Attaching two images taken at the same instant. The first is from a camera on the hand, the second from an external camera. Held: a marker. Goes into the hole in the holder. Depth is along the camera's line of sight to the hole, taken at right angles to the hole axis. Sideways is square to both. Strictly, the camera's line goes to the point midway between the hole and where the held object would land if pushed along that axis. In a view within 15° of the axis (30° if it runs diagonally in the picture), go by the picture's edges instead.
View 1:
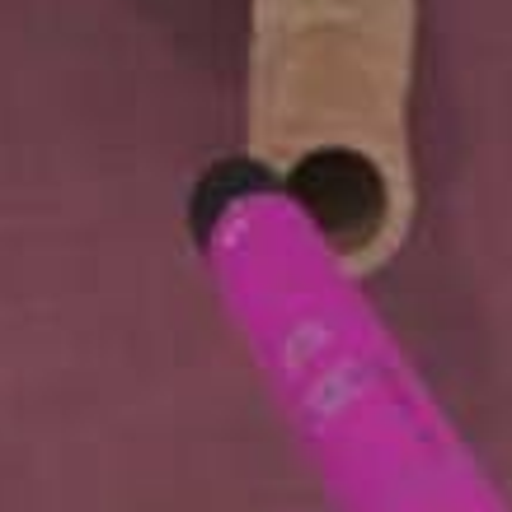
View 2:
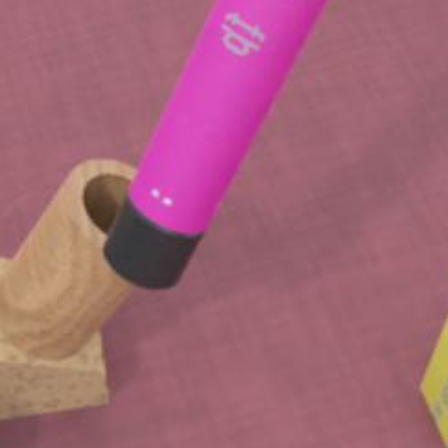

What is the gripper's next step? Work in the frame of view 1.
Swing the marker's back end 16.4 degrees left, pivoting on its leading end. Shift the marker 14.3 mm right. Then guide it straight in.
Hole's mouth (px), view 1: (334, 203)
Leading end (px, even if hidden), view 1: (237, 208)
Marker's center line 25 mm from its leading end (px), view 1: (285, 287)
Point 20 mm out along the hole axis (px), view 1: (337, 267)
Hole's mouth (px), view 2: (121, 208)
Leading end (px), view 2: (140, 265)
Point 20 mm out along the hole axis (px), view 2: (170, 143)
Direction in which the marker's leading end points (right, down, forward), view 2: [-0.41, 0.72, 0.56]
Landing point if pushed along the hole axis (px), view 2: (134, 271)
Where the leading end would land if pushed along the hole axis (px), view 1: (237, 201)
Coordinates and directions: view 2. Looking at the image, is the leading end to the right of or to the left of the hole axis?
Right
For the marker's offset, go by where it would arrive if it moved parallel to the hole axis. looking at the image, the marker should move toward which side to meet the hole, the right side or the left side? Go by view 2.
the left side
